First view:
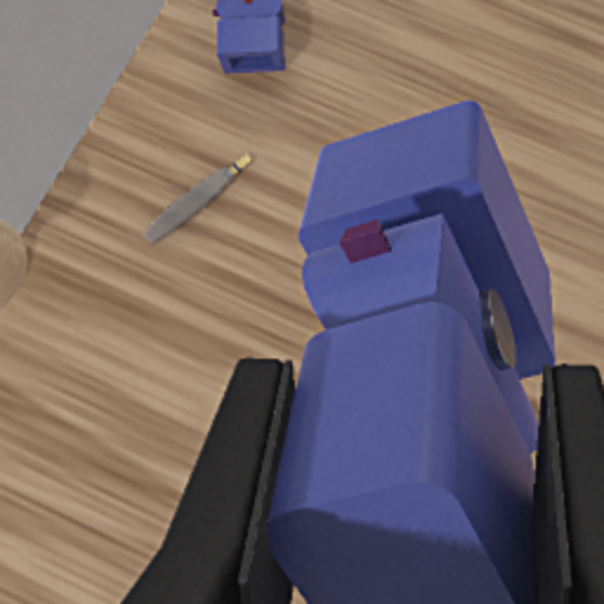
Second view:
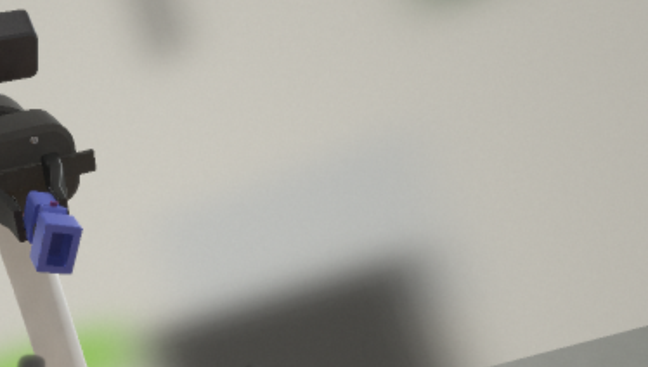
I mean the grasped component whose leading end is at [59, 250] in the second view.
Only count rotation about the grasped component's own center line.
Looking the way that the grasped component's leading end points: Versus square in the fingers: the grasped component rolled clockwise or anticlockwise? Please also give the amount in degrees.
Anticlockwise, 22 deg
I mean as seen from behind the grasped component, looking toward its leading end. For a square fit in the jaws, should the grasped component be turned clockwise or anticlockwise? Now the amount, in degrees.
Clockwise, 22 deg
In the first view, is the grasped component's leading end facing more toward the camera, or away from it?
Away
